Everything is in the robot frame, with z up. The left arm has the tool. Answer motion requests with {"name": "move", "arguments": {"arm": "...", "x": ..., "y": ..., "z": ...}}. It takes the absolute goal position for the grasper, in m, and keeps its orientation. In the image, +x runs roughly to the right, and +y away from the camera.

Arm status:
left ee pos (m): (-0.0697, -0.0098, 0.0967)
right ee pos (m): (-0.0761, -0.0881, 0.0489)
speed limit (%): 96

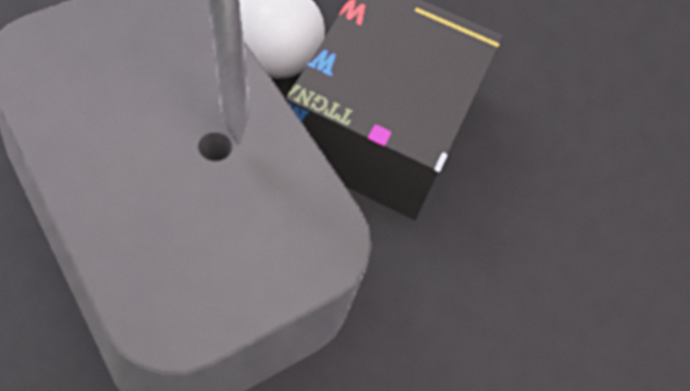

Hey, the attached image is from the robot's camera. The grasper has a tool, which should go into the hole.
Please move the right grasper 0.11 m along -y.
{"name": "move", "arguments": {"arm": "right", "x": -0.0761, "y": -0.1981, "z": 0.0489}}

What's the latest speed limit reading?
96%
